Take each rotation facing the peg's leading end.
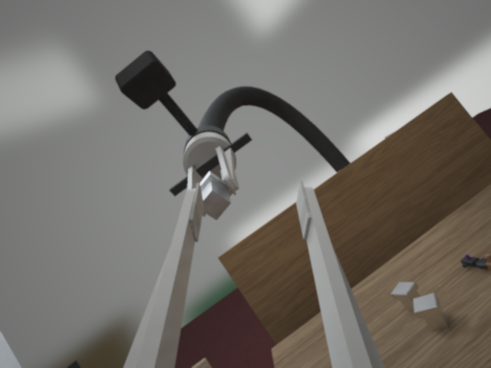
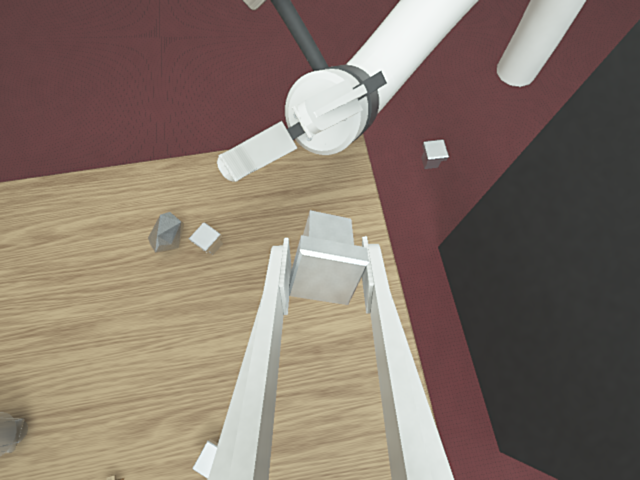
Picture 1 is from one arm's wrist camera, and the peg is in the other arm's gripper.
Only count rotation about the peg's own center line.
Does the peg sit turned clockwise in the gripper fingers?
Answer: no
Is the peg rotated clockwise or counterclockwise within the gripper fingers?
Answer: counterclockwise
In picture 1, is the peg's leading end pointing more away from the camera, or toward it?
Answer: toward
